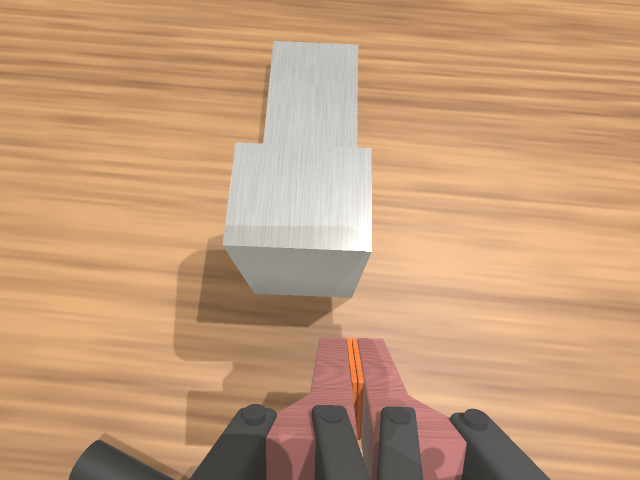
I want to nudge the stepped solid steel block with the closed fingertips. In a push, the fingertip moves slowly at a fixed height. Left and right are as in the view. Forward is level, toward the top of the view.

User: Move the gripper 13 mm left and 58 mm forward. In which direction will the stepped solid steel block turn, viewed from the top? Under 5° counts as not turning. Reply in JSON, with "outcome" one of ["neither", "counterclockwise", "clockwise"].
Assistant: {"outcome": "neither"}

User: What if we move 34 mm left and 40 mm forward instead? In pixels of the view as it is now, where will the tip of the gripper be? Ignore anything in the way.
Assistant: [238, 233]

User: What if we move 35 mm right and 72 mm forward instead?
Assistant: [447, 145]

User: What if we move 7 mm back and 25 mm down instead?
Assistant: [344, 388]

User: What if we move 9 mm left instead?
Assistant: [318, 363]

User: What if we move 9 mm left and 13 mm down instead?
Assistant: [318, 365]

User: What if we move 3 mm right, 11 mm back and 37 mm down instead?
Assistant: [351, 399]

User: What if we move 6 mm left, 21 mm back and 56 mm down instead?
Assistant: [324, 426]

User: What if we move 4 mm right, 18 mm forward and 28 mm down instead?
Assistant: [353, 316]
